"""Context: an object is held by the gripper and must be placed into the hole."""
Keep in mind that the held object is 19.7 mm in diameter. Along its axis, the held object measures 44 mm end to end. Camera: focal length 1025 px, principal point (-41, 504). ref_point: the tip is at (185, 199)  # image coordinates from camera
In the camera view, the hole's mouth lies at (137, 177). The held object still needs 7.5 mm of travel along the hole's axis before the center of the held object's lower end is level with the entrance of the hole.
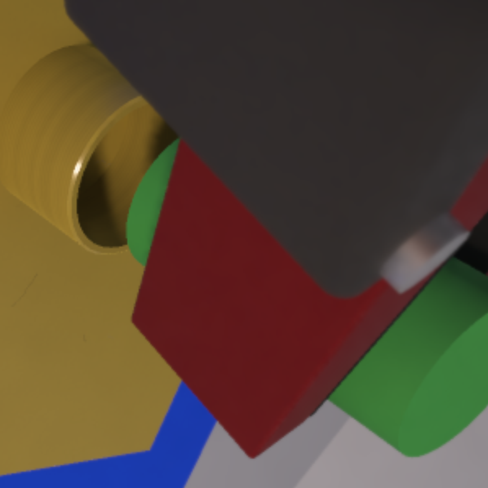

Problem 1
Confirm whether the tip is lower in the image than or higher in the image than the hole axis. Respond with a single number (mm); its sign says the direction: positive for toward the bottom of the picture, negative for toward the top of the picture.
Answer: -1.0
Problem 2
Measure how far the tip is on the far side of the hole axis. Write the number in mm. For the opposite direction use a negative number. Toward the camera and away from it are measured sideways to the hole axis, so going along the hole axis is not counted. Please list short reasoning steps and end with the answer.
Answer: Tip at (185, 199), hole at (137, 177)
Gap along the axis ≈ 7.5 mm
Pushed straight in, it lands at (148, 176)
Its miss has a component of 8.5 px to the far side
Scale that way ≈ 4.74 px/mm
Offset = 8.5 / 4.74 = 1.8 mm
Answer: 1.8
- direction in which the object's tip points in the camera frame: [-0.54, -0.61, 0.58]
